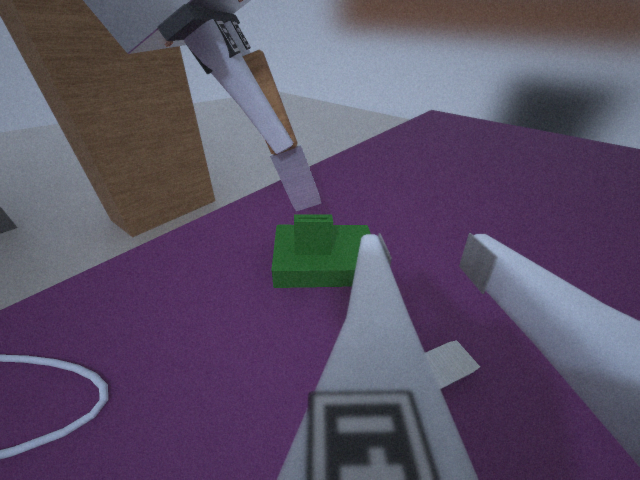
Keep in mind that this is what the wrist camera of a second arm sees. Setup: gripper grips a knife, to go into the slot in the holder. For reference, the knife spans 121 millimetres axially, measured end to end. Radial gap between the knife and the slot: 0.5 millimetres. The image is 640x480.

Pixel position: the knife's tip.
(308, 207)
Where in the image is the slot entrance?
(313, 217)
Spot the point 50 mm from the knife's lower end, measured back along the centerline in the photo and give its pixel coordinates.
(288, 156)
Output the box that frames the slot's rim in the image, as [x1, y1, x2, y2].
[298, 216, 328, 218]
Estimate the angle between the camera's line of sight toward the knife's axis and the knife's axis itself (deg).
61°
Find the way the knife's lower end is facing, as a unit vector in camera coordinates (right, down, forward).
[0.30, 0.73, 0.62]
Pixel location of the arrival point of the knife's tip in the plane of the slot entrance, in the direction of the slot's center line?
(308, 216)
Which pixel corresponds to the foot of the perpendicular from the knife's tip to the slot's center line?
(313, 208)
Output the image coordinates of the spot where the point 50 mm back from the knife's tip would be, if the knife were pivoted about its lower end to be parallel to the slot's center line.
(309, 153)
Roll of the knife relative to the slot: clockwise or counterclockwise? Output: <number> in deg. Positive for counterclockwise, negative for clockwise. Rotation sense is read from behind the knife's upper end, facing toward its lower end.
0
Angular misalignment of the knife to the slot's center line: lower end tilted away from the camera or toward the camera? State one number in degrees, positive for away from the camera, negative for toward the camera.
1
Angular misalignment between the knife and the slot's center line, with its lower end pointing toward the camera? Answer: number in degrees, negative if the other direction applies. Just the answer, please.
-1
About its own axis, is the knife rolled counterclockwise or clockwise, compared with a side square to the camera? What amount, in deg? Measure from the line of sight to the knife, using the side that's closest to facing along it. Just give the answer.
clockwise, 10°
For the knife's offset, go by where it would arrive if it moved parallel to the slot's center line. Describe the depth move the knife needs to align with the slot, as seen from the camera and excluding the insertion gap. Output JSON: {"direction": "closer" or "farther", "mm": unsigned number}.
{"direction": "closer", "mm": 2.8}
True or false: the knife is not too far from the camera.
False
